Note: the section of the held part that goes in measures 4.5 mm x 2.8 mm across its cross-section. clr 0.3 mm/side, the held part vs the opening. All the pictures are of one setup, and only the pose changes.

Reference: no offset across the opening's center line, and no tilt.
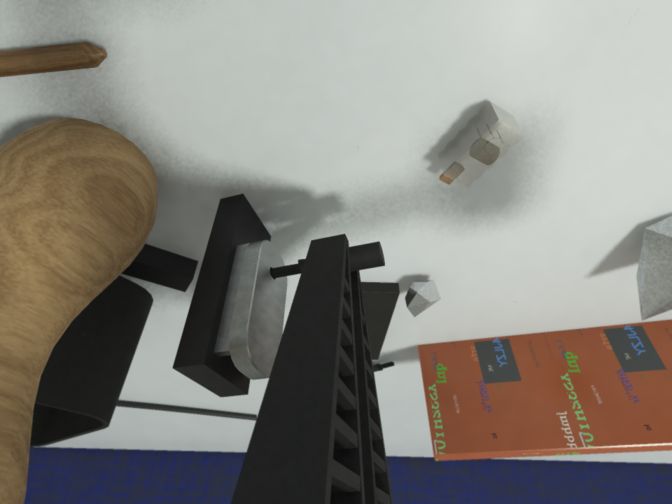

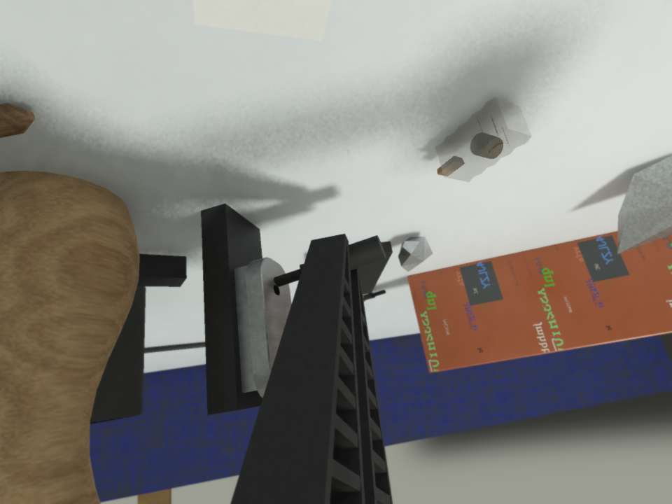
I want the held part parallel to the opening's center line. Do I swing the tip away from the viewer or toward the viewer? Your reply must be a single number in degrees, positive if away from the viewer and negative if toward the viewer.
0
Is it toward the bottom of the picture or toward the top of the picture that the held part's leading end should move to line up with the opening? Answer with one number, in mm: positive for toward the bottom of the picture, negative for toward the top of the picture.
3
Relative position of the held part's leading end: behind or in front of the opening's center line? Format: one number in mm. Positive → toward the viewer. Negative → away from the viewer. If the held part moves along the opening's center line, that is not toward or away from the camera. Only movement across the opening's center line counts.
-1

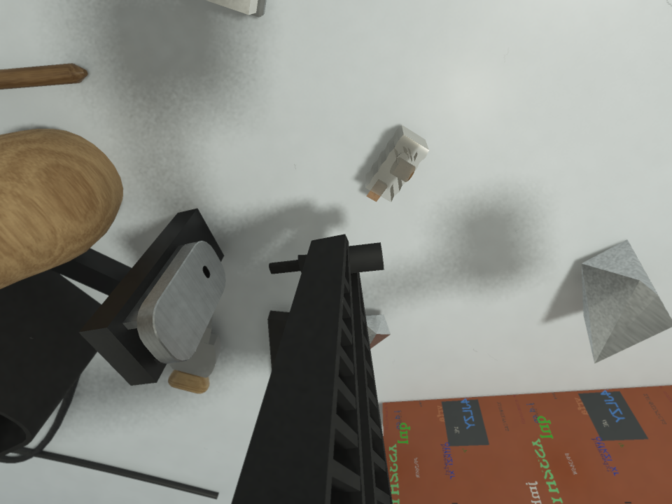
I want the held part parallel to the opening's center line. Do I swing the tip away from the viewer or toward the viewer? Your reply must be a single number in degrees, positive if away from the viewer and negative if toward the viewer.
4
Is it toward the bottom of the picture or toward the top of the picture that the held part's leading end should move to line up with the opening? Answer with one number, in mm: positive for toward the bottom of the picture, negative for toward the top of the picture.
-3
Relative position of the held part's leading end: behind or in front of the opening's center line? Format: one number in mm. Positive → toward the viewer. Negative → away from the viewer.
4

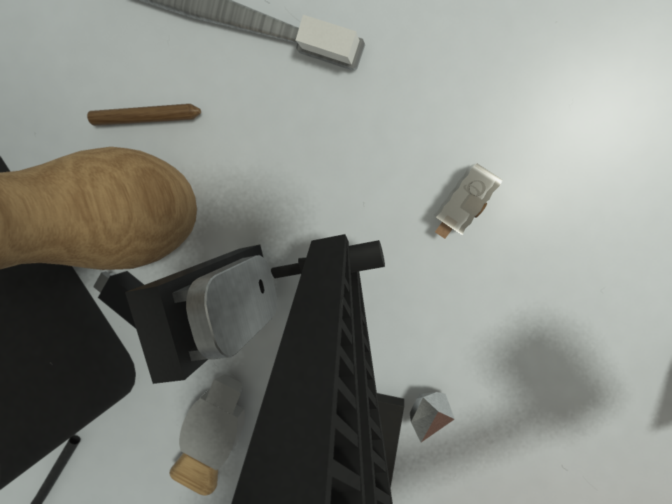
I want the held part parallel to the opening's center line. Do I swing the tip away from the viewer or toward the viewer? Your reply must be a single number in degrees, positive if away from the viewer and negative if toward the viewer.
0
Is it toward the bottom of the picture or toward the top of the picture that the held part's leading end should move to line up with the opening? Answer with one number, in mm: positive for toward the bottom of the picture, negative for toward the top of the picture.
4
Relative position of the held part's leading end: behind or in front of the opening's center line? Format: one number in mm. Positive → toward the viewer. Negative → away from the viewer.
-2

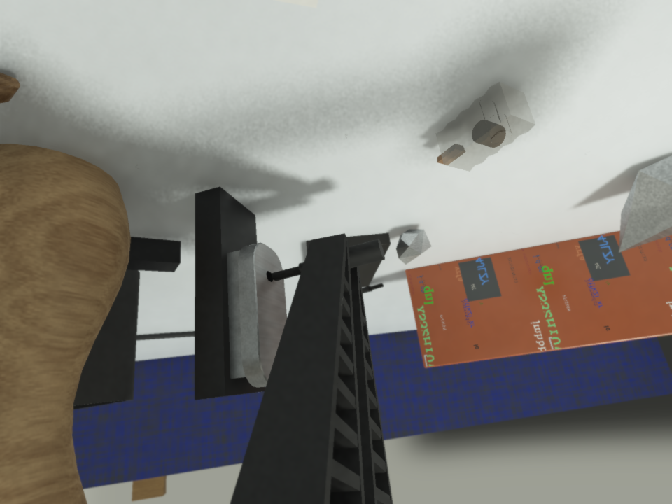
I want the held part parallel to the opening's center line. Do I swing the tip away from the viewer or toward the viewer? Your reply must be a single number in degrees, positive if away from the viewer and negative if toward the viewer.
0
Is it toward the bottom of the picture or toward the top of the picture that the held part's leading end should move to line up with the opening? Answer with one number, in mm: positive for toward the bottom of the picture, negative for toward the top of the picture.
-1
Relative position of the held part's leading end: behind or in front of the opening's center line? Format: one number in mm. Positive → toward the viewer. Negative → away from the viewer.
-3

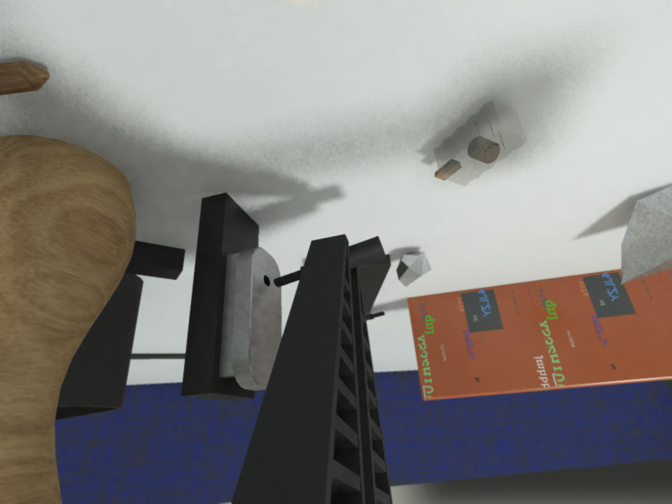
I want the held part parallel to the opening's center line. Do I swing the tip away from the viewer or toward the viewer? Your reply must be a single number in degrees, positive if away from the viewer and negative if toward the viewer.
3
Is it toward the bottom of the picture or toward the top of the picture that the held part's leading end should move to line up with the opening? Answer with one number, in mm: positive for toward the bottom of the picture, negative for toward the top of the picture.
-1
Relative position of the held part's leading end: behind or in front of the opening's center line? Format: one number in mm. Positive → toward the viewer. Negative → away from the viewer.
-1

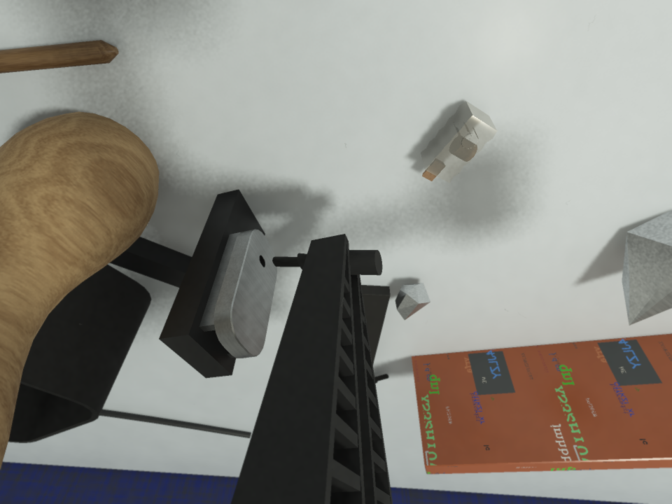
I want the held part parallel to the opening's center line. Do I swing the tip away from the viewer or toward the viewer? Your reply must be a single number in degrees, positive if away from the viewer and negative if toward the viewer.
-10
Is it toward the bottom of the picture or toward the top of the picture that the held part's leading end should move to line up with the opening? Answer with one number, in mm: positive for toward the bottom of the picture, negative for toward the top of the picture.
-1
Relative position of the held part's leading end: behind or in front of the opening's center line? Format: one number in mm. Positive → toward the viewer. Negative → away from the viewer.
1

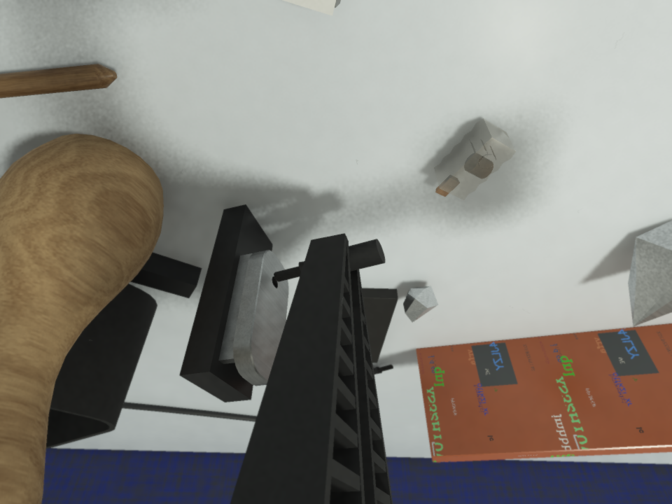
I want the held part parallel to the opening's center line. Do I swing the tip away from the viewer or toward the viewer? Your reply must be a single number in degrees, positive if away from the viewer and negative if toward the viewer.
-5
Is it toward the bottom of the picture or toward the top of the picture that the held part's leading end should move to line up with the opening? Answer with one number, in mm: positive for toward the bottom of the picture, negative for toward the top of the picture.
2
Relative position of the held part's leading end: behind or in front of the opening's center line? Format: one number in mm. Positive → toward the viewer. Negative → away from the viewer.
3
